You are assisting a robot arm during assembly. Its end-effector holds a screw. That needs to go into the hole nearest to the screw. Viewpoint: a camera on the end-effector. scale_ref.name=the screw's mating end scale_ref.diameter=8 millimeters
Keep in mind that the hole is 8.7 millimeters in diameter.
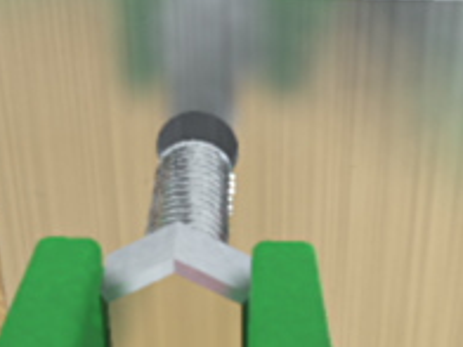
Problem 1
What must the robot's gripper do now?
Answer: It's lined up and straight, so push it straight in.

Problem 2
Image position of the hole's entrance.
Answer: [197, 149]

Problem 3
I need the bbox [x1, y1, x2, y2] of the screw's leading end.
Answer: [156, 140, 232, 206]

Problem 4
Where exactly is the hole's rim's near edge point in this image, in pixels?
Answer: [201, 111]

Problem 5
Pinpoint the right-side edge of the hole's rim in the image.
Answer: [238, 154]

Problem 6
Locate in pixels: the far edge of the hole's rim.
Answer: [193, 185]

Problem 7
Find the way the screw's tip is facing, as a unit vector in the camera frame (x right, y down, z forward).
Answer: [-0.06, -0.62, 0.78]

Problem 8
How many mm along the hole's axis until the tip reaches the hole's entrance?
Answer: 5.4 mm

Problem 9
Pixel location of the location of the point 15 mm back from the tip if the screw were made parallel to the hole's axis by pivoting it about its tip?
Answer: [185, 252]

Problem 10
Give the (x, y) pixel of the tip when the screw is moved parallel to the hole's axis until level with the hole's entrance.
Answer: [197, 149]
